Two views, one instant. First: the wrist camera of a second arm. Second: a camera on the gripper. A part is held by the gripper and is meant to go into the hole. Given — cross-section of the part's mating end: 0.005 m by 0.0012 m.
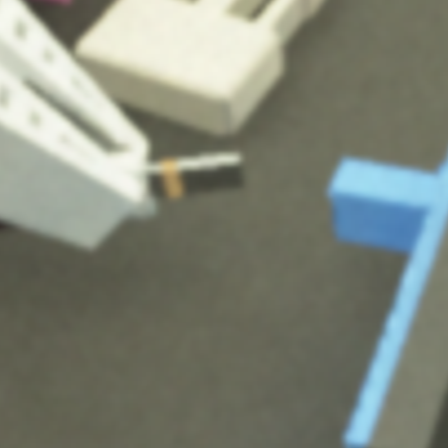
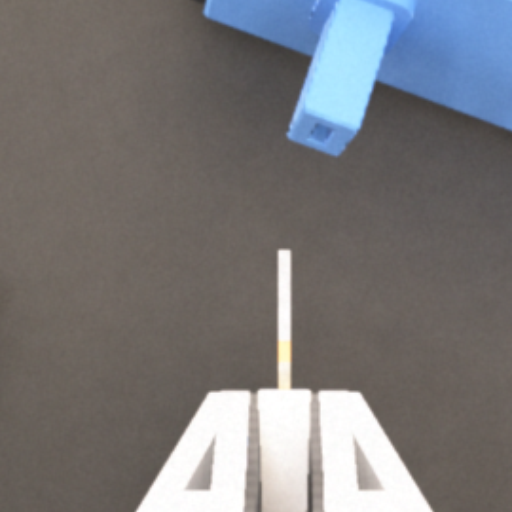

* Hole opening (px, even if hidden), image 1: x=338, y=198
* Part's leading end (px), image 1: x=241, y=171
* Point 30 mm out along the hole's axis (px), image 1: x=149, y=164
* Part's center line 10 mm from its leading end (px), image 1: x=175, y=179
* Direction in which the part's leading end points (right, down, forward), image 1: [0.99, -0.12, 0.01]
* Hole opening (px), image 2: x=321, y=135
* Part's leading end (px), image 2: x=284, y=252
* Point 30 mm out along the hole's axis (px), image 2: x=238, y=388
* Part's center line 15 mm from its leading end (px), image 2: x=284, y=396
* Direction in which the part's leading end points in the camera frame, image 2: [0.00, -0.97, 0.23]
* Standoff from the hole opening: 15.1 mm
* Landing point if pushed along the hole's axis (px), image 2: x=324, y=129
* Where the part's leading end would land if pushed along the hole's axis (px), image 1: x=337, y=189

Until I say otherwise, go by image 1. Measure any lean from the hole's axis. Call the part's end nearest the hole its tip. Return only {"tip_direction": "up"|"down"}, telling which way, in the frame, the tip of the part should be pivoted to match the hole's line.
{"tip_direction": "down"}

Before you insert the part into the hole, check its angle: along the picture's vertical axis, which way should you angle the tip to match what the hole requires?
Down

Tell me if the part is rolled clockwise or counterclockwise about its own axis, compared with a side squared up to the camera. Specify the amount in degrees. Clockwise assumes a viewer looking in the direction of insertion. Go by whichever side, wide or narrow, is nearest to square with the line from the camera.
Can't tell exactly from this view: probably between 57 degrees clockwise and 5 degrees counterclockwise. A closer look or another angle would help.

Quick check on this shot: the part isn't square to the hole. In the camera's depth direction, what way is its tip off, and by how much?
Away from the camera, 9°

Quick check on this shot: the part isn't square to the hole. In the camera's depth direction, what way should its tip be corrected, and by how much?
Toward the camera, 9°

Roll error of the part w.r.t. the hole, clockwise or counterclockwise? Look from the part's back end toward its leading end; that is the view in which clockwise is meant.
Counterclockwise

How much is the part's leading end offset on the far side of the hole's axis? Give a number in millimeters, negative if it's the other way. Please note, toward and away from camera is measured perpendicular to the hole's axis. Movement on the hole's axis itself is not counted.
-1.4

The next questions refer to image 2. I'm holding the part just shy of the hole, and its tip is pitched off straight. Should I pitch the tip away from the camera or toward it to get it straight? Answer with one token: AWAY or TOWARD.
AWAY

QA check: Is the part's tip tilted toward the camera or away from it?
The tip is tilted 7° toward the camera.

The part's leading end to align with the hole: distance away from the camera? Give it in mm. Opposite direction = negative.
2.0

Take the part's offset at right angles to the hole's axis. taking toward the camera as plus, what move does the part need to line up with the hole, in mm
-2.0 mm
